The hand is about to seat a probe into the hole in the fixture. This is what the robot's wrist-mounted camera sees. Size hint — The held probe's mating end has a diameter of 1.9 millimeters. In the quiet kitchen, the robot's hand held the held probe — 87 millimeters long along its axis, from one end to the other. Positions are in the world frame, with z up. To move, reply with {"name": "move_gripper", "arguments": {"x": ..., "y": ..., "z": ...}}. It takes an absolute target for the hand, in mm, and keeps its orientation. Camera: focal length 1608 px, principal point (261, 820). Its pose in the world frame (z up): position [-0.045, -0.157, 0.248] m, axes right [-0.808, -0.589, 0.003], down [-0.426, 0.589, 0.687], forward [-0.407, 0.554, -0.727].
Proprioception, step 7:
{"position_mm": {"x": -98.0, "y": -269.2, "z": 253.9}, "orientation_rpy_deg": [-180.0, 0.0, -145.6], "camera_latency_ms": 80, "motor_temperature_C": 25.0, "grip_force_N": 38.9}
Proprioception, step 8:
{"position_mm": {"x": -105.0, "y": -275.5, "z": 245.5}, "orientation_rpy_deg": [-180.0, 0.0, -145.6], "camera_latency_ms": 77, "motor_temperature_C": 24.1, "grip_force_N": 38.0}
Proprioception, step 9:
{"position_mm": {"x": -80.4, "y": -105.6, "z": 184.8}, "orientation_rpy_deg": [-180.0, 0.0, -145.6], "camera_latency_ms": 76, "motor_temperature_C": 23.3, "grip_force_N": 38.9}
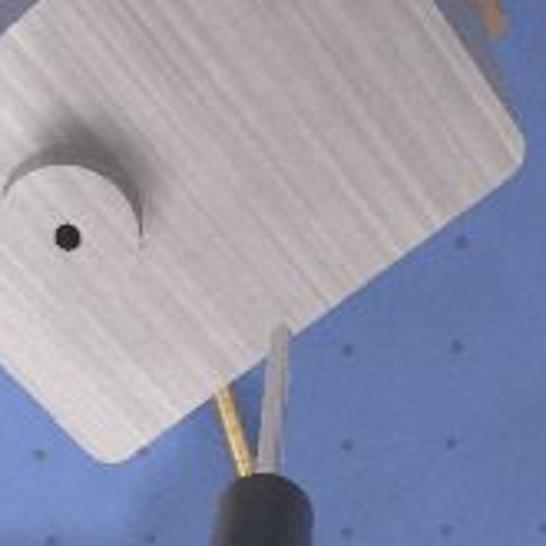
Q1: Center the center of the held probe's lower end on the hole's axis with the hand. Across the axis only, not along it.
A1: {"name": "move_gripper", "arguments": {"x": -63.1, "y": -96.7, "z": 184.8}}

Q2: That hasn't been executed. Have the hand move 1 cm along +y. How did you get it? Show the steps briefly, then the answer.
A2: Now at {"x": -80.4, "y": -105.6, "z": 184.8}
Move by {"x": 0.0, "y": 10.0, "z": 0.0}
x: -80.4 + 0.0 = -80.4
y: -105.6 + 10.0 = -95.6
z: 184.8 + 0.0 = 184.8
So: {"name": "move_gripper", "arguments": {"x": -80.4, "y": -95.6, "z": 184.8}}

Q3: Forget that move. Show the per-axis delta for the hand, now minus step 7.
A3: {"x": 17.6, "y": 163.6, "z": -69.1}

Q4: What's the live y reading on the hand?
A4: -105.6
